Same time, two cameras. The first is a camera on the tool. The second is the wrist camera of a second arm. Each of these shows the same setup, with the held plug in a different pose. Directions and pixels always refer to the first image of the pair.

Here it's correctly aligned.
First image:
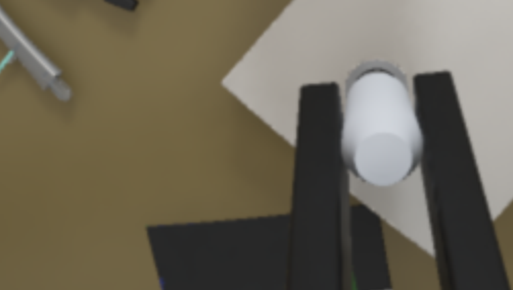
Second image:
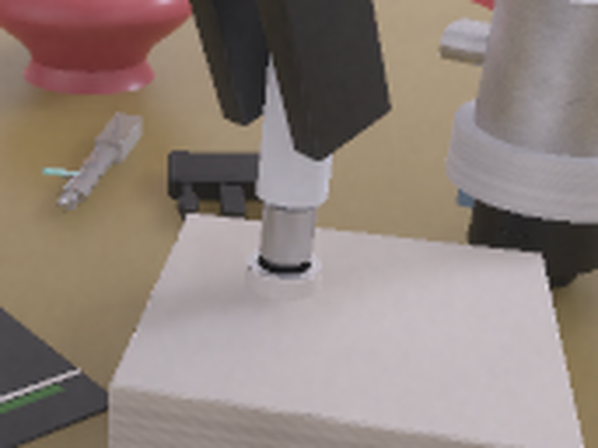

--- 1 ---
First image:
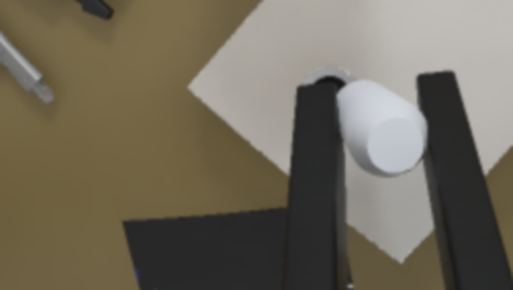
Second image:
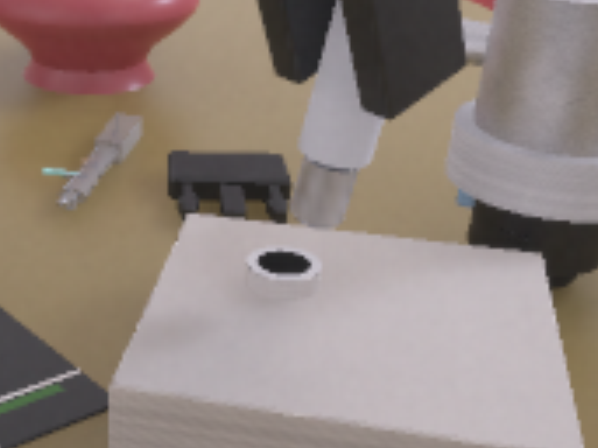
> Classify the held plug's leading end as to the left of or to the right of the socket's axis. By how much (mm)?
Right, 7 mm
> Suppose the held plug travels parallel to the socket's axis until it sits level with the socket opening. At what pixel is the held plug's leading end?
(357, 93)

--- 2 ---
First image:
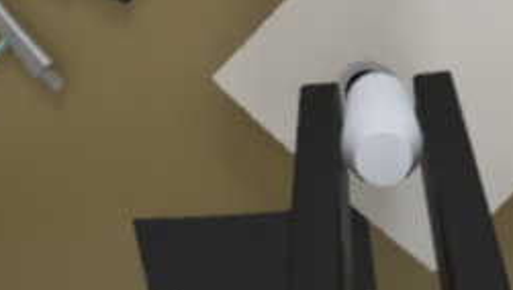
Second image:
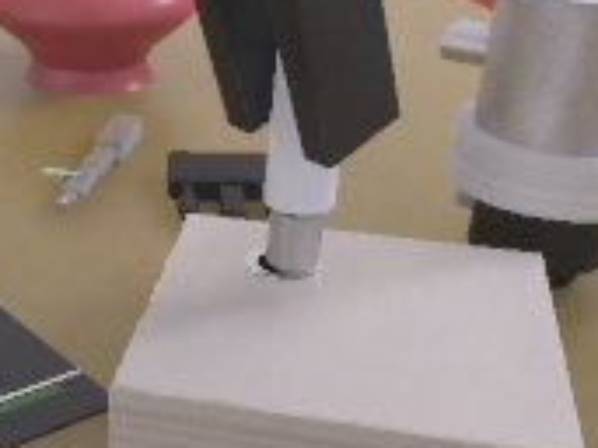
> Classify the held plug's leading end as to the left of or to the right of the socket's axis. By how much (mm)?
Right, 2 mm
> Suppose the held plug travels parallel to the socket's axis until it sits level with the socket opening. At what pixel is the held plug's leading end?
(376, 91)

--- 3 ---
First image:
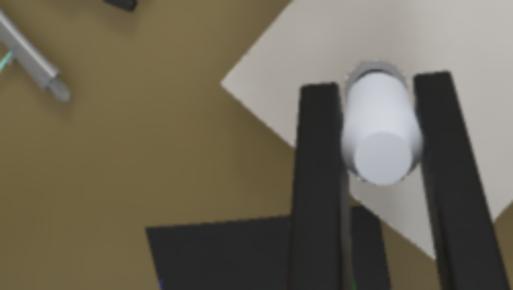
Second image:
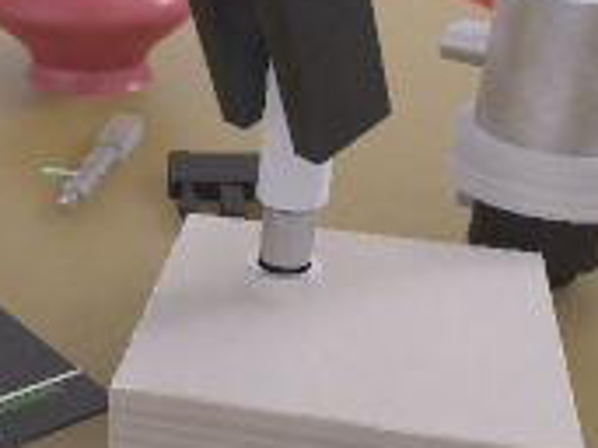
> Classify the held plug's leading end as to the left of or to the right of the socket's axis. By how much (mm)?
0 mm
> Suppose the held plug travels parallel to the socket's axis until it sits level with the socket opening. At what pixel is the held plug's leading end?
(377, 91)

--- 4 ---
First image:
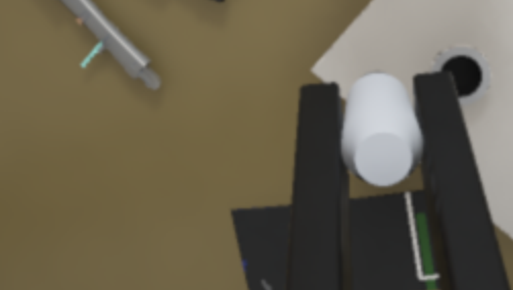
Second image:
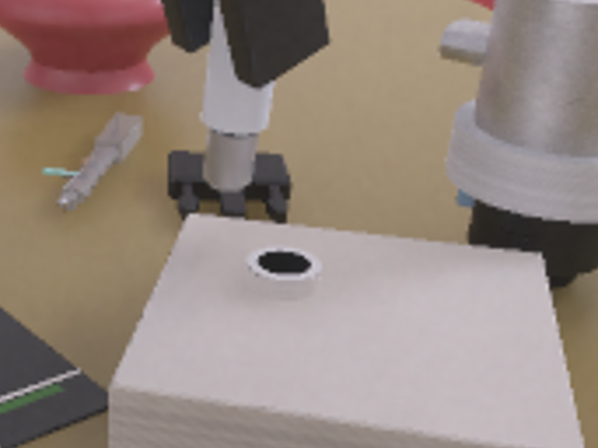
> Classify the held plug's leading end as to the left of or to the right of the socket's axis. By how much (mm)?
Left, 20 mm
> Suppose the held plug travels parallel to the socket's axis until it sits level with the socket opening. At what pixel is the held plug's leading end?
(379, 83)
